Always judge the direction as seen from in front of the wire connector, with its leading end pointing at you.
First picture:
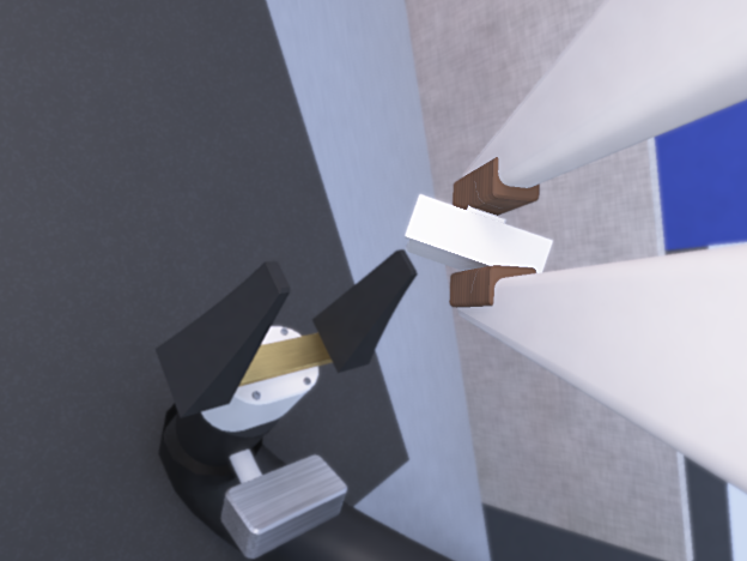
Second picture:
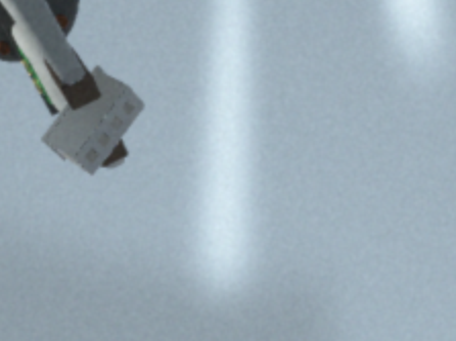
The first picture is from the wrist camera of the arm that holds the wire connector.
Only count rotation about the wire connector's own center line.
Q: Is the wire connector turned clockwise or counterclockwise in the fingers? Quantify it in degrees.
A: Counterclockwise, 17 degrees

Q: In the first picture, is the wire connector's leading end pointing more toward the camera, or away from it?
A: Away
